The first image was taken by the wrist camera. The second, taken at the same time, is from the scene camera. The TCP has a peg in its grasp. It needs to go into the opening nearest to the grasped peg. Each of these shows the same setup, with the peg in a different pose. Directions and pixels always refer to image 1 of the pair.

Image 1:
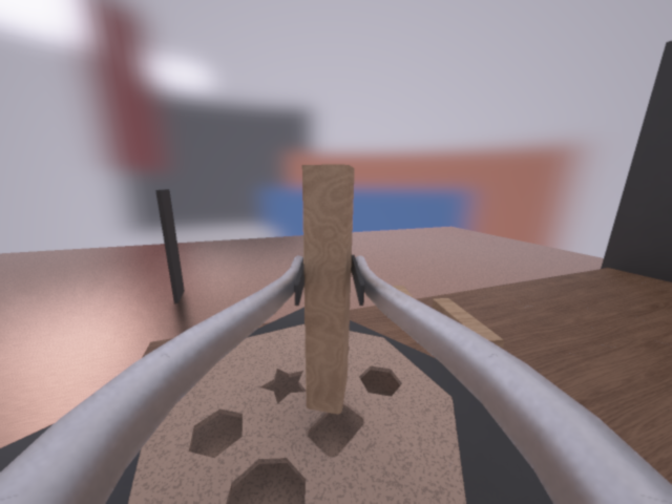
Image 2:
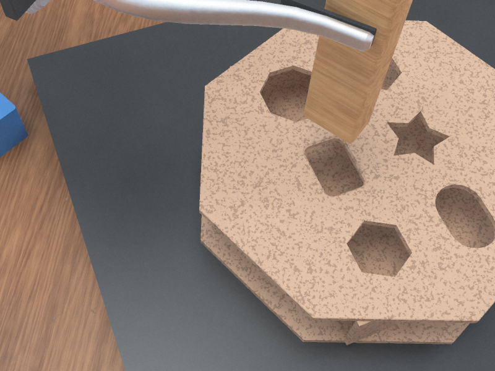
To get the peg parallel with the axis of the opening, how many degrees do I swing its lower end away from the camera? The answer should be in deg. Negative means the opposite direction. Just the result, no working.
0
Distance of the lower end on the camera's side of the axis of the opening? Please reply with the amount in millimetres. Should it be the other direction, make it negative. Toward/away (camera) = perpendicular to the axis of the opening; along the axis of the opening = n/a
+6.5
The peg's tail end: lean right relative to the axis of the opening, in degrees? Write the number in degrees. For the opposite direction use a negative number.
0
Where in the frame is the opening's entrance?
(336, 425)
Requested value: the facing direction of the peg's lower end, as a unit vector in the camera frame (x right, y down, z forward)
[-0.01, 0.97, 0.26]

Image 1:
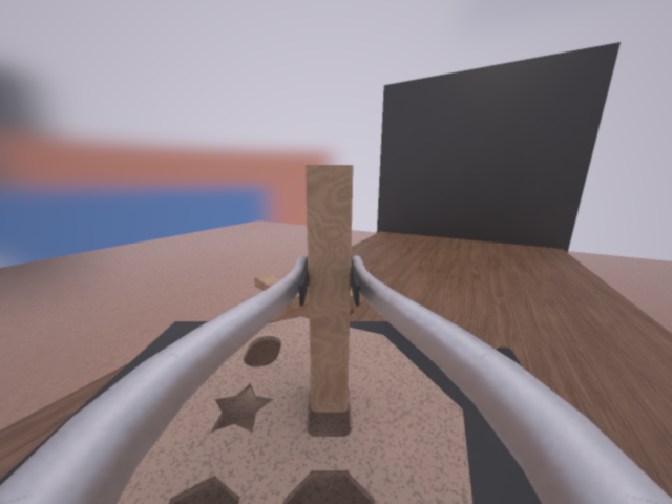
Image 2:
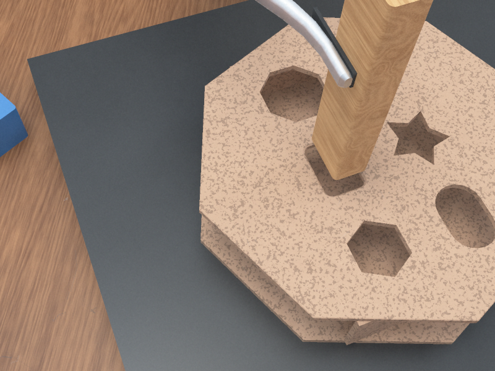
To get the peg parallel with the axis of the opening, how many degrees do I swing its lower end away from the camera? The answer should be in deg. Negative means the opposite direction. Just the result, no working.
0
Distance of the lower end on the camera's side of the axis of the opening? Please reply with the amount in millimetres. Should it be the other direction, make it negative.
0.0
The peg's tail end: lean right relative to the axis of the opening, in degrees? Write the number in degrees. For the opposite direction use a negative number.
0
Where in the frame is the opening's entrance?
(329, 407)
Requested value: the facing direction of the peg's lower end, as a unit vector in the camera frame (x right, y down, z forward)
[0.00, 0.97, 0.26]

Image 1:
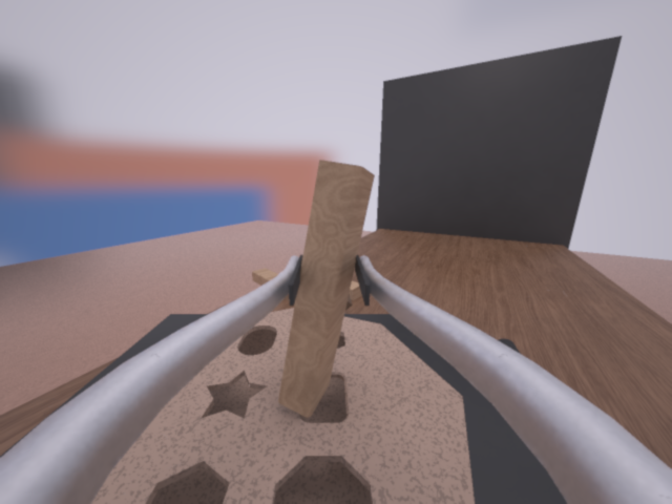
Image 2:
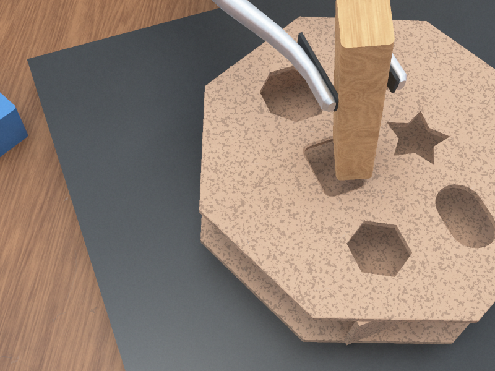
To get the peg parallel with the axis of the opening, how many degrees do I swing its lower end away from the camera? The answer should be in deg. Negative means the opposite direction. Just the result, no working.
+2
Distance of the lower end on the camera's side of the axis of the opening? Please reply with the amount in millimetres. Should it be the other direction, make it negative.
+0.4
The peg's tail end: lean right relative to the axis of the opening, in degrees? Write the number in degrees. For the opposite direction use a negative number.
+11
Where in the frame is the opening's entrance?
(324, 394)
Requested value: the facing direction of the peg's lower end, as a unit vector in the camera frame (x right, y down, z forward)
[-0.19, 0.96, 0.21]

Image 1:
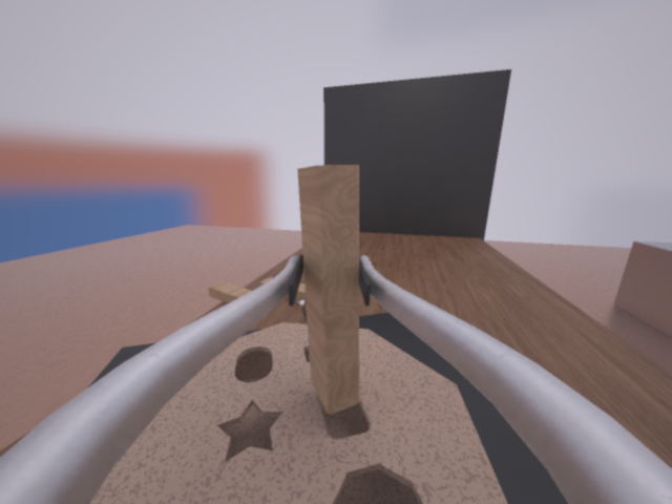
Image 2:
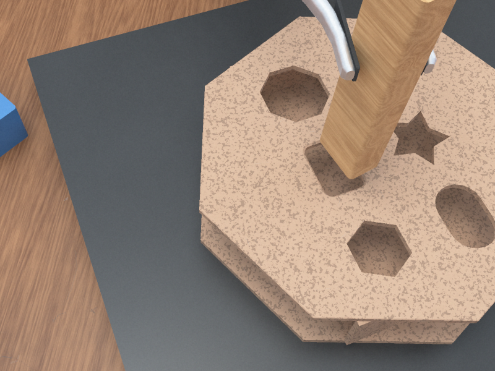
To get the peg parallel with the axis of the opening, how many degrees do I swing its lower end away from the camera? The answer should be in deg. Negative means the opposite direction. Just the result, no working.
-1
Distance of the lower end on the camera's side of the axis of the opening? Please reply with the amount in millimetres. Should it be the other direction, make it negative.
-0.1
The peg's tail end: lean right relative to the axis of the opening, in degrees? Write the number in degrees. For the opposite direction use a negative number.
-2
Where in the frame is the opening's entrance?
(342, 407)
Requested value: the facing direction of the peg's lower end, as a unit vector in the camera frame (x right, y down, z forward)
[0.03, 0.96, 0.27]

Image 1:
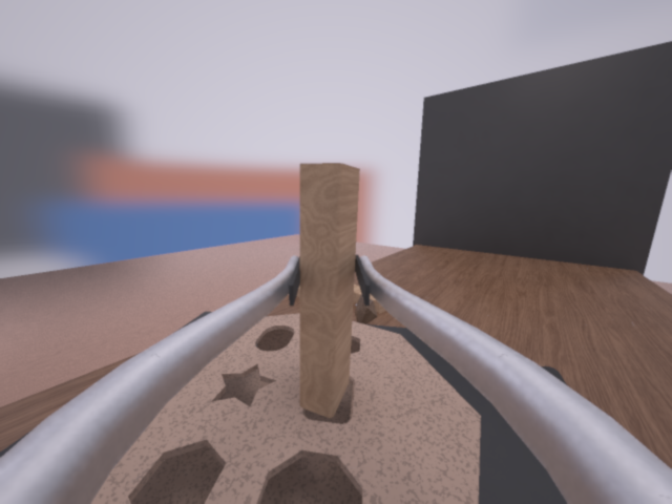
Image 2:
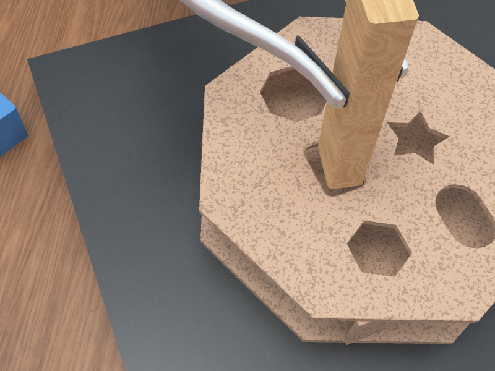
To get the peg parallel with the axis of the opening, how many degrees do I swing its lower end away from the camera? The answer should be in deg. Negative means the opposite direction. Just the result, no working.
-2
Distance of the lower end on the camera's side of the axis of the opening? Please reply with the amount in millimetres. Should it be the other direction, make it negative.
-1.0
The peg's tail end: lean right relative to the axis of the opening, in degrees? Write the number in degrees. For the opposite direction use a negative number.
+1
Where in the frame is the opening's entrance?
(330, 394)
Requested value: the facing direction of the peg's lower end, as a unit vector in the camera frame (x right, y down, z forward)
[-0.03, 0.97, 0.23]

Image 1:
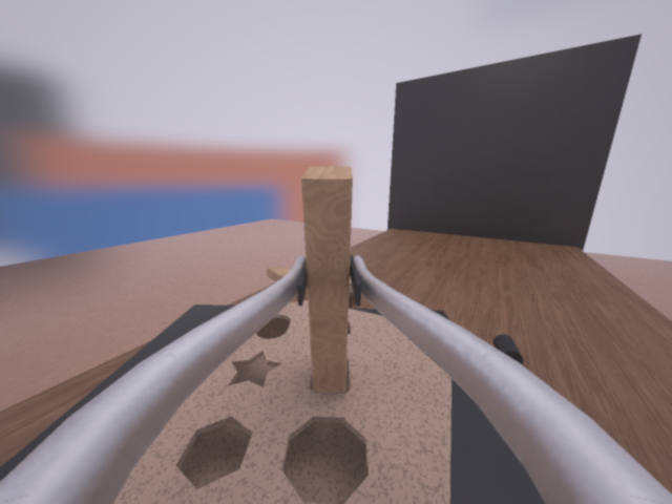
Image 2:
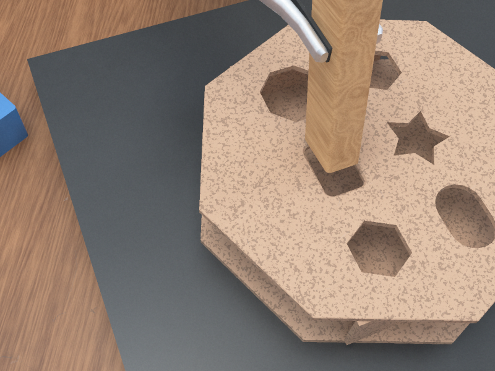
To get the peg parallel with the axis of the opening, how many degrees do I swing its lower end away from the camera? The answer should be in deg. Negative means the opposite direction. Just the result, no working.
-11
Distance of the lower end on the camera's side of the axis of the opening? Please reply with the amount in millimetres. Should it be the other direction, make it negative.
+6.0
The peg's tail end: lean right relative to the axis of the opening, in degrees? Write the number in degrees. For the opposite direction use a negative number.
0
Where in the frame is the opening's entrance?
(331, 371)
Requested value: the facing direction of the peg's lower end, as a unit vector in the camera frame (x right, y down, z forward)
[0.01, 0.90, 0.45]
